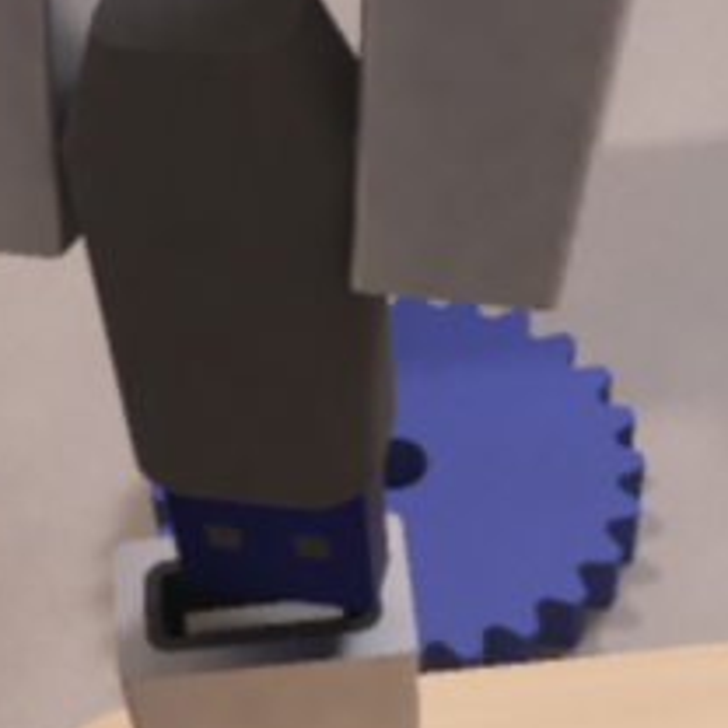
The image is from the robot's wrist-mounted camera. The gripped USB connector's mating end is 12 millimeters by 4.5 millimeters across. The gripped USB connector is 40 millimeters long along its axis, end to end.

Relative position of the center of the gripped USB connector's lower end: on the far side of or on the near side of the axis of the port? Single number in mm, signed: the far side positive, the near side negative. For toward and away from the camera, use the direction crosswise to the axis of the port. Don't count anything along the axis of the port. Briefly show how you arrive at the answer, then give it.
Leading end at [286, 574], port at [261, 595]
Gap along the axis ≈ 2.1 mm
Pushed straight in, it lands at [289, 595]
Its miss has a component of 3.5 px to the near side
Scale that way ≈ 13.06 px/mm
Offset = 3.5 / 13.06 = 0.3 mm
Final answer: -0.3
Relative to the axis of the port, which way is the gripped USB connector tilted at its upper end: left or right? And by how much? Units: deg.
left, 1°
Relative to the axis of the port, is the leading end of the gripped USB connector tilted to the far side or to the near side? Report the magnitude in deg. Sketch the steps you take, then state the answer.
If it were straight, the gripped USB connector would be seen about 37° from end-on
It's seen about 40° from end-on
Its upper end leans 40 - 37 = 3° to the far side, so its leading end points to the near side
Final answer: near side, 3°
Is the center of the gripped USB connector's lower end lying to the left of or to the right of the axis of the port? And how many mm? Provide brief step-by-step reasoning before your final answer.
Leading end at [286, 574], port at [261, 595]
Gap along the axis ≈ 2.1 mm
Pushed straight in, it lands at [289, 595]
Its miss has a component of 27.4 px right
Scale that way ≈ 16.25 px/mm
Offset = 27.4 / 16.25 = 1.7 mm
Final answer: right, 1.7 mm
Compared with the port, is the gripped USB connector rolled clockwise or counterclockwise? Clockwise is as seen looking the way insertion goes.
clockwise
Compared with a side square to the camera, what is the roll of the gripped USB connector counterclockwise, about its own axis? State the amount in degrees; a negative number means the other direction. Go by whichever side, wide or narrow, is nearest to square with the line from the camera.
-20
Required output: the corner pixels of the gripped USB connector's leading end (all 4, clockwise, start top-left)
[201, 535], [391, 558], [375, 616], [182, 591]
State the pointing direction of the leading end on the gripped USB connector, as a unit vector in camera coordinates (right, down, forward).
[0.12, 0.59, 0.80]
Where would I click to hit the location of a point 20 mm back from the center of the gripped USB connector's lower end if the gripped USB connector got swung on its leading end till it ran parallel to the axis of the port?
[256, 343]
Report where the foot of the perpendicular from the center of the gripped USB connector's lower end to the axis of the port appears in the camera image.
[258, 575]
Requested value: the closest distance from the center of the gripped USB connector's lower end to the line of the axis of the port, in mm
1.7 mm
